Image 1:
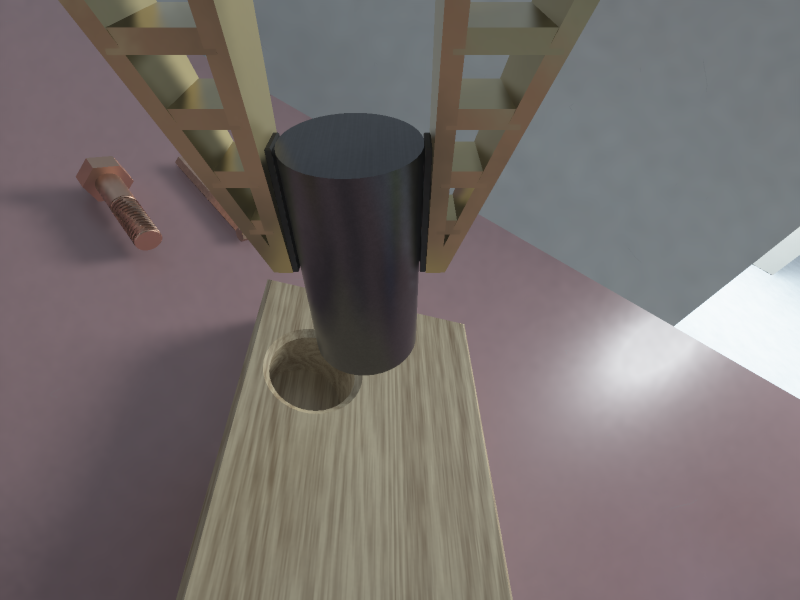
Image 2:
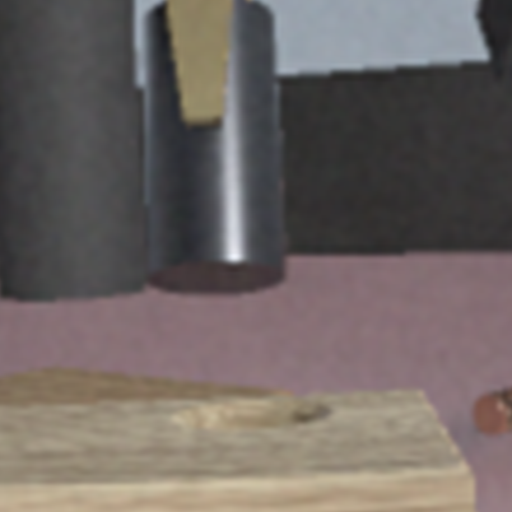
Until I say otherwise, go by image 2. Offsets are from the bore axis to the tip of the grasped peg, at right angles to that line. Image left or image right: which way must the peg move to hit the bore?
Image right
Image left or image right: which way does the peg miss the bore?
Image left
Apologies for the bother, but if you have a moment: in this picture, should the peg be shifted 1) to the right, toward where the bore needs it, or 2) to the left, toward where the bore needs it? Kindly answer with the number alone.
1
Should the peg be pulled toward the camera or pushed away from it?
pushed
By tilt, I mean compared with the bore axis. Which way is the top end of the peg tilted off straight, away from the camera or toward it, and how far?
Away from the camera, 20.0 degrees
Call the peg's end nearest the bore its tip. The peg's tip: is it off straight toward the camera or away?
Toward, by 20.0°.
